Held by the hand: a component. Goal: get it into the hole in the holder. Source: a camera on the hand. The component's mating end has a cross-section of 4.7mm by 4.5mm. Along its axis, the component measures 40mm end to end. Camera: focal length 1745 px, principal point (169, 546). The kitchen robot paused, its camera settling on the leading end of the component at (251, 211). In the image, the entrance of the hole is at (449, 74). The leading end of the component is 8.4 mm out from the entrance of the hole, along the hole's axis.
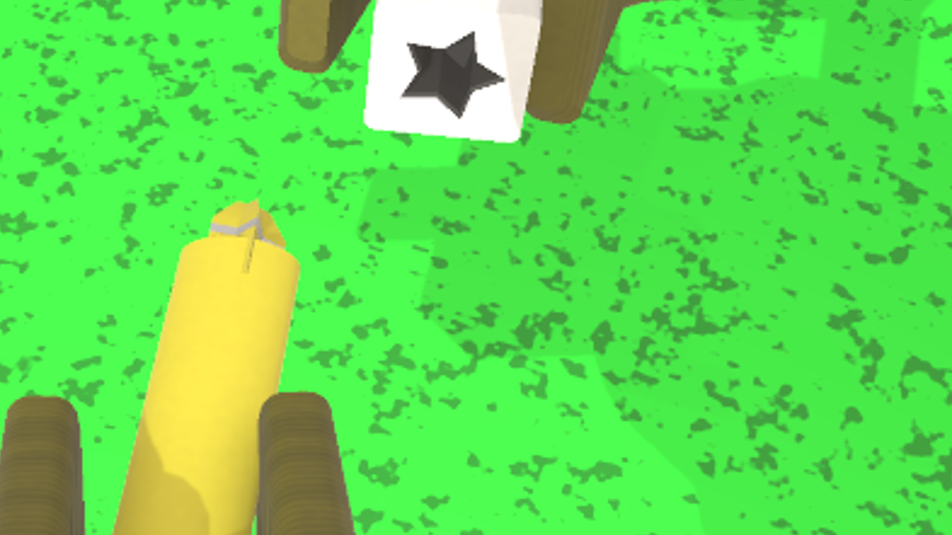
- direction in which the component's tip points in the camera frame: [0.17, -0.79, 0.59]
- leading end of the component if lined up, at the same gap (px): (439, 164)
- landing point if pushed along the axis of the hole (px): (269, 124)
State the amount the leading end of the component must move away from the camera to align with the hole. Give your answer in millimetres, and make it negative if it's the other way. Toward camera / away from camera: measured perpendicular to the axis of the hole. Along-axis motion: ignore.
-5.8
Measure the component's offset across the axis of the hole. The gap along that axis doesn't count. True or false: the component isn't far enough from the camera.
False
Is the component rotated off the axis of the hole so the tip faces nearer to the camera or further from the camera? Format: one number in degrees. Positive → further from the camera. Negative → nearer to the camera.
0
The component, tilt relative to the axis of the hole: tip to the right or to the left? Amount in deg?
0°
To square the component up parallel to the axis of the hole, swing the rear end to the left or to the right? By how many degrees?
0°
